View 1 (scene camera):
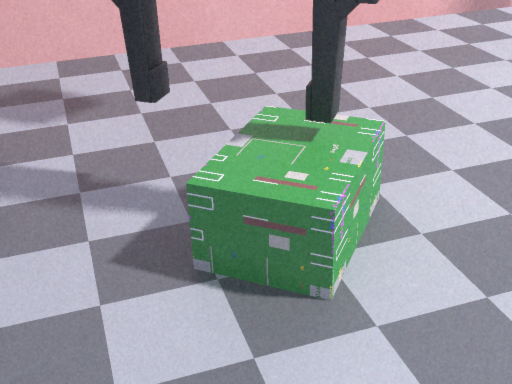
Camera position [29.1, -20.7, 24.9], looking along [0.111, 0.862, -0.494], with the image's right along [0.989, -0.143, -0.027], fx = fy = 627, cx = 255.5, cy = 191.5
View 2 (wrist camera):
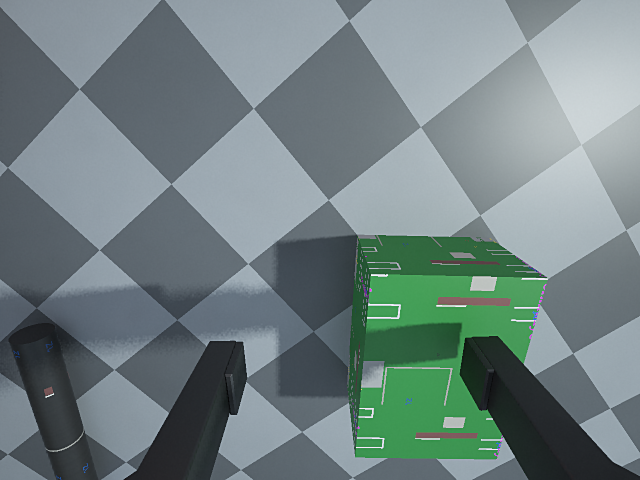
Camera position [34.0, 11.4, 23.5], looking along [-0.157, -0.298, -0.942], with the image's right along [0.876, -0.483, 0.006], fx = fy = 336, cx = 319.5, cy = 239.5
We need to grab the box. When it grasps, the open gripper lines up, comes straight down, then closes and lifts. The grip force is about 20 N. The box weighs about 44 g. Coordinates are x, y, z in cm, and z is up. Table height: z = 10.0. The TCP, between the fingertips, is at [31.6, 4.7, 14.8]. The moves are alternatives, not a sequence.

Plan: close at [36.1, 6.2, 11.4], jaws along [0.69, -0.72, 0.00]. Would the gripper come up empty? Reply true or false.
true

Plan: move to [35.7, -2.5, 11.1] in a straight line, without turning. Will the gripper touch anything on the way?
Yes

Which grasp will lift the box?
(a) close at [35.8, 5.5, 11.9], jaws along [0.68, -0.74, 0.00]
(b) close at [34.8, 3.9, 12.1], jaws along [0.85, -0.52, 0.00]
(b)

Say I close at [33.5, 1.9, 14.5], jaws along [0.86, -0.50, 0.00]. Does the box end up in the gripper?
No

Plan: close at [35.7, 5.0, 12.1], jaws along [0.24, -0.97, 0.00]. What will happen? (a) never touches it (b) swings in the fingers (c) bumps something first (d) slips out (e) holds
c

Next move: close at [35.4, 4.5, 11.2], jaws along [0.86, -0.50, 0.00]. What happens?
It's held firmly, and lifts cleanly.

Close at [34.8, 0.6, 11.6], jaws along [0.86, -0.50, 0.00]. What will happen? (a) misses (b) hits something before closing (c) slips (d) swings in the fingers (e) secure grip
b

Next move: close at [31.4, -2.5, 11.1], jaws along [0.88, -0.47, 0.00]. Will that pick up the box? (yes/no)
no
